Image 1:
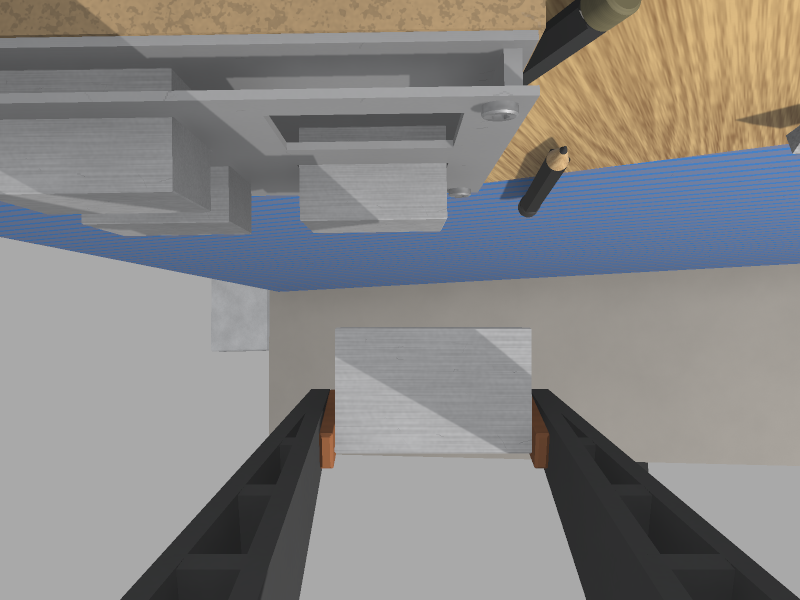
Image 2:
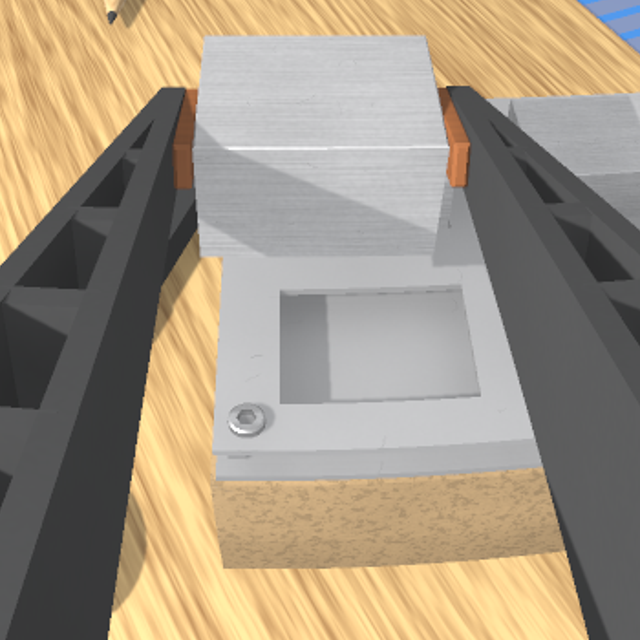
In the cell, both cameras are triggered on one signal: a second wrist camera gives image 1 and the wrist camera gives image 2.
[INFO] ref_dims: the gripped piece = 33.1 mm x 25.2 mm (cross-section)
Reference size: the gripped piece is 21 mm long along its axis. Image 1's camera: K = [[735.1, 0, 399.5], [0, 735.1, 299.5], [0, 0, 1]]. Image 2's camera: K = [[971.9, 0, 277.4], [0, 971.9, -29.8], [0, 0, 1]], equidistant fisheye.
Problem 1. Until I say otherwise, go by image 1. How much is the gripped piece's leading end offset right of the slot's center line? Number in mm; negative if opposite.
11.2

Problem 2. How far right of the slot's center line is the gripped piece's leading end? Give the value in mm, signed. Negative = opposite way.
11.2

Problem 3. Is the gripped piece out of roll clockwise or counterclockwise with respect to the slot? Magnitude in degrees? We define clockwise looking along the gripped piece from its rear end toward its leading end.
0 deg

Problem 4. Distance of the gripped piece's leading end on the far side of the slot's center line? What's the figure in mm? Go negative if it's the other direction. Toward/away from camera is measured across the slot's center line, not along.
0.4

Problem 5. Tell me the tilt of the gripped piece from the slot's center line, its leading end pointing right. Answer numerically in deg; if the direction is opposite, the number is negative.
1

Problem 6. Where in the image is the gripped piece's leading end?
[430, 327]

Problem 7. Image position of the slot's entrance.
[367, 133]

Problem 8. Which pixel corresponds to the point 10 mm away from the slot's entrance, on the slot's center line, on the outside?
[367, 186]

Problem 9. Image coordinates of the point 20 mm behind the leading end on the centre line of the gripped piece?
[430, 435]

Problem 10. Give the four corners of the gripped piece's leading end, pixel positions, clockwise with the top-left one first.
[335, 327], [346, 326], [509, 326], [531, 327]

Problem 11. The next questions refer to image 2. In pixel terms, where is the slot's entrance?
[376, 342]

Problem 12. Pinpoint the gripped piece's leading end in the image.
[315, 196]

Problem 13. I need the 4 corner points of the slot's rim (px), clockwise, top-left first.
[279, 289], [461, 284], [481, 396], [280, 404]

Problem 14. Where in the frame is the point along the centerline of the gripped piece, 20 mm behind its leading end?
[318, 94]

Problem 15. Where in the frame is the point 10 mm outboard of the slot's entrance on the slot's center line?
[379, 306]

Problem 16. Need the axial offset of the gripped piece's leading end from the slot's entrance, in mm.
36.3 mm

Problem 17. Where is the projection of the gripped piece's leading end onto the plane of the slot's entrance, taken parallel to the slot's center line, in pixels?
[312, 341]

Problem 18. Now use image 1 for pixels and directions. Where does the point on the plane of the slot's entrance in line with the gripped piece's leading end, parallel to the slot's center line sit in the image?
[427, 132]

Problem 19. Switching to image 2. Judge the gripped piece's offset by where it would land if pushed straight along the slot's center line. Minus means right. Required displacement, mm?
-11.2 mm
